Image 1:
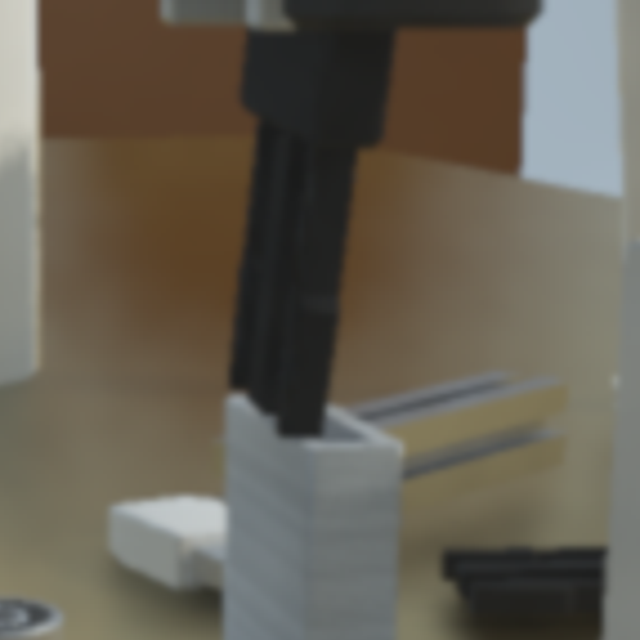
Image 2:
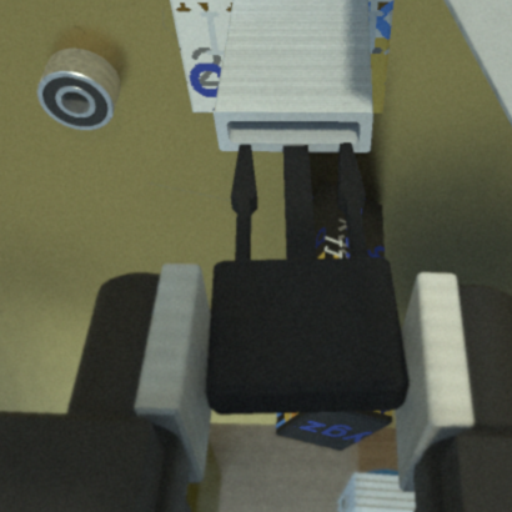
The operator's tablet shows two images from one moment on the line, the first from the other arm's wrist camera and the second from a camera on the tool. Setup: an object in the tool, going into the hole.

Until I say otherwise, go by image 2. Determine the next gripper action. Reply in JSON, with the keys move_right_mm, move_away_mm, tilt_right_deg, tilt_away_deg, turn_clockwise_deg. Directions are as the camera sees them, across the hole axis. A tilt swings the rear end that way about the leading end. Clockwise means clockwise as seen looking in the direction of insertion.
{"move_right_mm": -0.6, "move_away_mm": -3.8, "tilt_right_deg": -4, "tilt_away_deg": 5, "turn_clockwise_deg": -2}
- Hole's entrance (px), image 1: (309, 419)
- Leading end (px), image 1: (273, 411)
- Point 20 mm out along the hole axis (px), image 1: (313, 213)
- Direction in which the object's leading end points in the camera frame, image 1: [-0.09, 0.95, 0.29]
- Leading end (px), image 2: (295, 152)
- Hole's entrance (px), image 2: (293, 132)
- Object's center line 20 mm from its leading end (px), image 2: (299, 235)
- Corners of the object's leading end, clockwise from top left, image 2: (238, 144), (352, 142), (350, 161), (240, 163)
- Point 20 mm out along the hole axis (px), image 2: (287, 221)
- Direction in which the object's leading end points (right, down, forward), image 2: [-0.03, -0.76, 0.65]
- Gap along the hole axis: 1.0 mm
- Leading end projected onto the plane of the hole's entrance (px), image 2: (295, 148)
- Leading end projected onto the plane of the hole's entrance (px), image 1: (272, 421)

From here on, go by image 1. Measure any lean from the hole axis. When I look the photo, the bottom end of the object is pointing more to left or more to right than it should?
left
